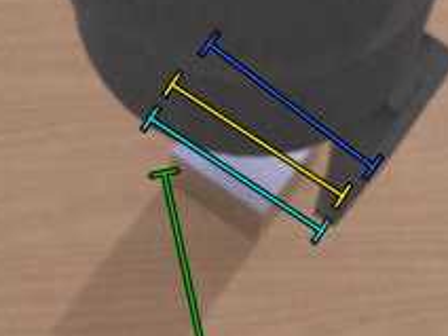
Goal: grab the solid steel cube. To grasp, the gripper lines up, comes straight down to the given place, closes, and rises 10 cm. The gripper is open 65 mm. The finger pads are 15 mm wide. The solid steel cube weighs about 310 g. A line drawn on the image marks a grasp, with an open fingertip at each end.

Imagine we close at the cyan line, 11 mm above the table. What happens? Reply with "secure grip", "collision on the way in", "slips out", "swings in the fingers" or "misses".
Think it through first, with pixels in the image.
Open fingertips: (150, 118) and (321, 230)
Way in: clear.
The fingers overlap it by 23 mm from their tips.
Width at the pads: 33 mm
Once gripped, the pads press on it head-on.
Weight: about 310 g
Center of mass: (246, 156), 5 mm horizontally from the middle of where it's gripped
The pads can hold that.
Answer: secure grip
